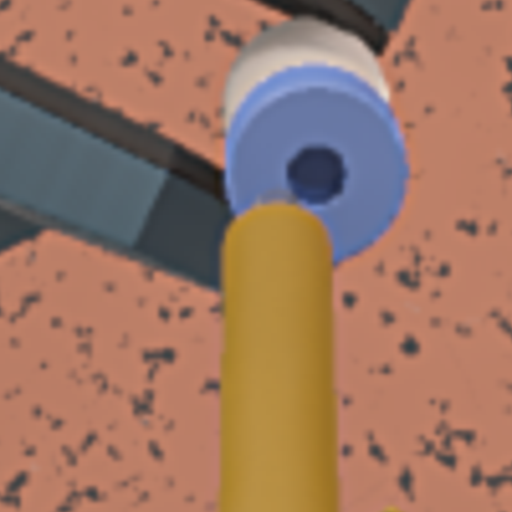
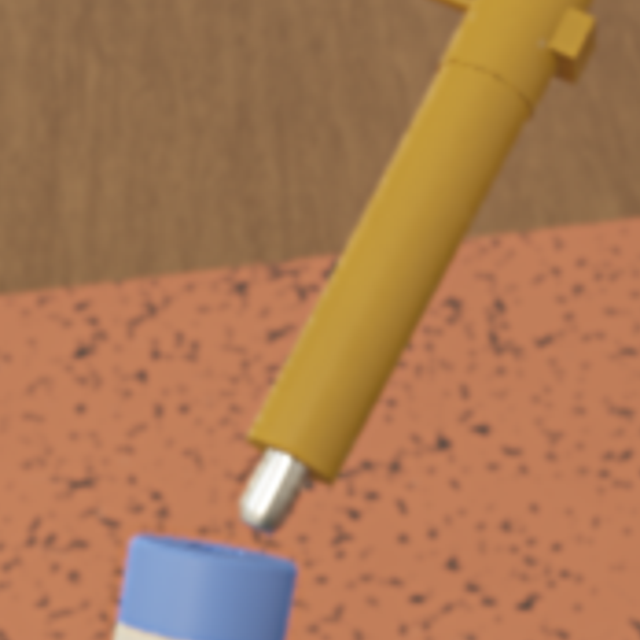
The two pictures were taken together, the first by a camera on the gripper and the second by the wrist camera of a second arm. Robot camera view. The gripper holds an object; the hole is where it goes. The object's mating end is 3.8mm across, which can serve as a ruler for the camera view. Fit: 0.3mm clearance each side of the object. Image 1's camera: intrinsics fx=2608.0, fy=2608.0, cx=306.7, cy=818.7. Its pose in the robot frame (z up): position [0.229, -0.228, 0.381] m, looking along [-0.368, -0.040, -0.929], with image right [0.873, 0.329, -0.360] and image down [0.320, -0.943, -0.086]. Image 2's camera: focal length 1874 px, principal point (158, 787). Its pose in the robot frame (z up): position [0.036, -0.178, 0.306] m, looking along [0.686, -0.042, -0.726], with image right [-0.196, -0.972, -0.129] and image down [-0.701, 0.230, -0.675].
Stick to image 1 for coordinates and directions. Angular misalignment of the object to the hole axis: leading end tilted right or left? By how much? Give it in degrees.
right, 1°

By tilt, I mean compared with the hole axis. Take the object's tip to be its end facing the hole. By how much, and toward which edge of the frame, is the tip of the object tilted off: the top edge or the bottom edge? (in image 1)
20° toward the top edge

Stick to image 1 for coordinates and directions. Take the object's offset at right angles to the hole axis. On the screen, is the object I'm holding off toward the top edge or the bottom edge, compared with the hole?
bottom

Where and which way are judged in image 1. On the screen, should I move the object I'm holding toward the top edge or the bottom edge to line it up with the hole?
top
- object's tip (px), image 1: (277, 203)
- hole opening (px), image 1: (317, 175)
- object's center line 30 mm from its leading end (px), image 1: (279, 476)
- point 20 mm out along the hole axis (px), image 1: (329, 246)
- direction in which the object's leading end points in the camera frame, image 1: [-0.01, -0.73, 0.68]
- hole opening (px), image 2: (215, 549)
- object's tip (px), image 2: (255, 527)
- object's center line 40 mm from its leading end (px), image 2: (508, 48)
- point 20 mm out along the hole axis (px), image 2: (261, 282)
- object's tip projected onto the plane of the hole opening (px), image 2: (250, 557)
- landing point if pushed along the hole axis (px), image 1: (276, 196)
